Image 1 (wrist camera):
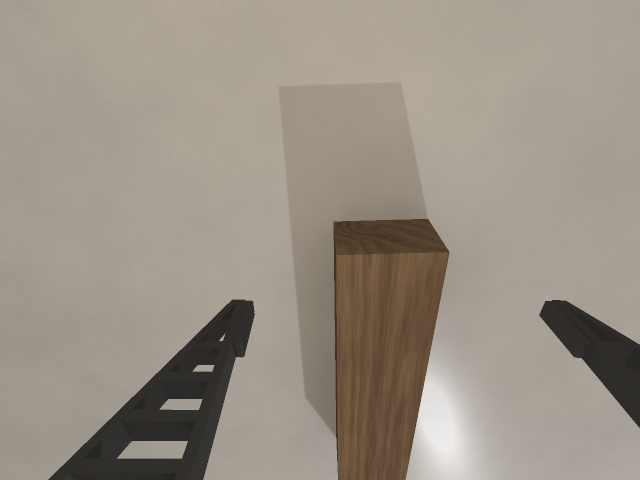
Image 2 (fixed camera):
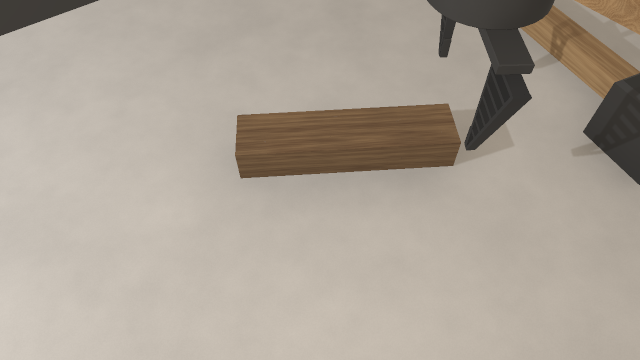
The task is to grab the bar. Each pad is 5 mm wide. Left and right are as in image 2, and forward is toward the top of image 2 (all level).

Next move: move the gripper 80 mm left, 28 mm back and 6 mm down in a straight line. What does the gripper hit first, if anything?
Nothing
